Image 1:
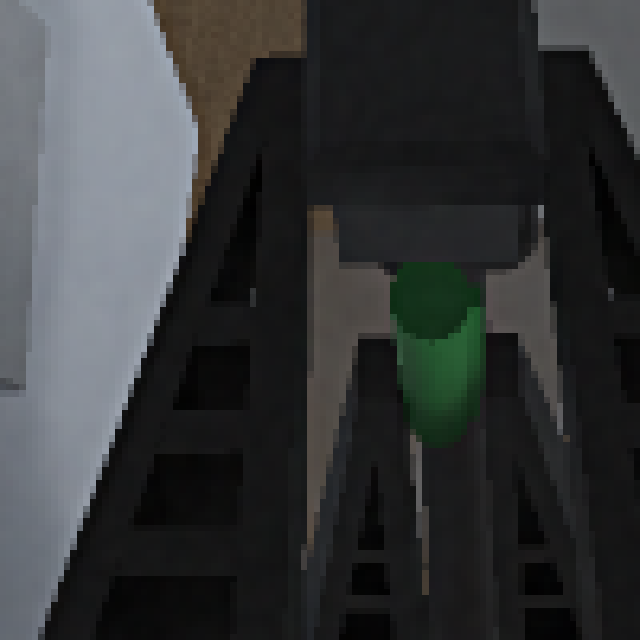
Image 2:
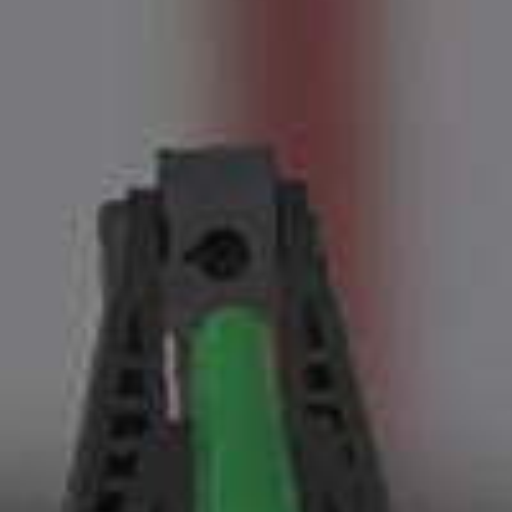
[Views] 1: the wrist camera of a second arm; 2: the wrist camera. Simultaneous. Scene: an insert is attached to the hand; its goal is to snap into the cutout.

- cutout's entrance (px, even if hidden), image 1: (426, 190)
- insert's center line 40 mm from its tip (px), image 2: (251, 487)
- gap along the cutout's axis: 24.7 mm
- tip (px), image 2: (233, 339)
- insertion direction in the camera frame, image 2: [0.04, -0.23, 0.97]
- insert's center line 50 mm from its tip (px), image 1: (436, 400)
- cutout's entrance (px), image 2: (223, 255)
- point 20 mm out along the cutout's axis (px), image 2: (230, 321)
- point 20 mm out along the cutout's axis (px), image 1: (429, 278)
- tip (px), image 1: (429, 297)
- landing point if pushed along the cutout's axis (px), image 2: (223, 256)
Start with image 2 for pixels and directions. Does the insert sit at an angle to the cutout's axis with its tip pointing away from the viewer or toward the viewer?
away
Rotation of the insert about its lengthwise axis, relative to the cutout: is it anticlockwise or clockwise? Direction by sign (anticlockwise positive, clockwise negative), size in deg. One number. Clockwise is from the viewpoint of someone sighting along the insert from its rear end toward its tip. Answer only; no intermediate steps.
0
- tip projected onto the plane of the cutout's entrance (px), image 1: (425, 191)
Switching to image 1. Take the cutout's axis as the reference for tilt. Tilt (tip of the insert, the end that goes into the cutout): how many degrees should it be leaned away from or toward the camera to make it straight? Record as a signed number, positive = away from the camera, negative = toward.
6°
